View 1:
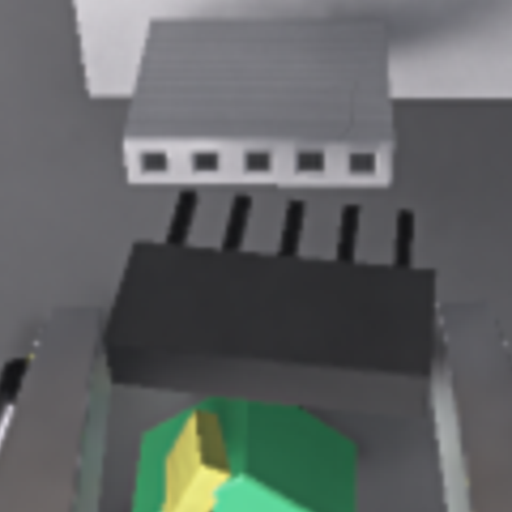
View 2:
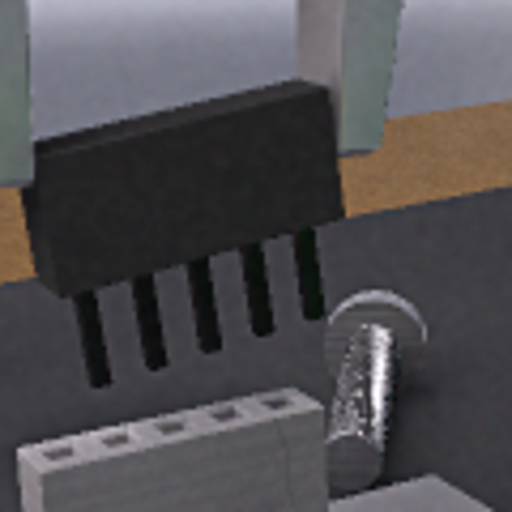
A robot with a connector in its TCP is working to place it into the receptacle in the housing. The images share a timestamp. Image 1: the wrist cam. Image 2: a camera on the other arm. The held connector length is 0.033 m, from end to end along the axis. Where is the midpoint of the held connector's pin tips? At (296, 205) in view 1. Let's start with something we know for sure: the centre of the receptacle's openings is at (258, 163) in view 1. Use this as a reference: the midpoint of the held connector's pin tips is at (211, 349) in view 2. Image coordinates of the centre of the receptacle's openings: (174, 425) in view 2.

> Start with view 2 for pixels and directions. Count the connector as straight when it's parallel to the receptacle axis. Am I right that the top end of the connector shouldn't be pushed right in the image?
No

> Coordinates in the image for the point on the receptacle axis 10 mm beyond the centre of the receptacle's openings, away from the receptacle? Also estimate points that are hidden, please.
(170, 354)

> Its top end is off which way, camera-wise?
Toward the camera.

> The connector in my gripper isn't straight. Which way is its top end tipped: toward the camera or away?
Toward the camera.

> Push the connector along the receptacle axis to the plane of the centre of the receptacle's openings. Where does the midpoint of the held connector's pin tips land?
(214, 415)

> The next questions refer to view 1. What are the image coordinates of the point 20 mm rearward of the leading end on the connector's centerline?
(277, 308)

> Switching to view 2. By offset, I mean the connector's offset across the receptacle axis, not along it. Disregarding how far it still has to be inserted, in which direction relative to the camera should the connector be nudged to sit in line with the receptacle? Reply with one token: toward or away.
toward

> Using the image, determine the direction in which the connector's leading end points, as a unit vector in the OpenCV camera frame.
[0.13, 0.94, 0.31]

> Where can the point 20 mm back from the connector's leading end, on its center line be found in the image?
(188, 208)

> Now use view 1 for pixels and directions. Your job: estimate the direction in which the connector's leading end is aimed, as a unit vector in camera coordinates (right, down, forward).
[0.12, -0.65, 0.75]

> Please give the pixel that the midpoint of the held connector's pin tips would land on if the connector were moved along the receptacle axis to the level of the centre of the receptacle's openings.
(297, 163)

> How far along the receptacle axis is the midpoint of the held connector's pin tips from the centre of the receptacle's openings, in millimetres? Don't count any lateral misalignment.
9.5 mm
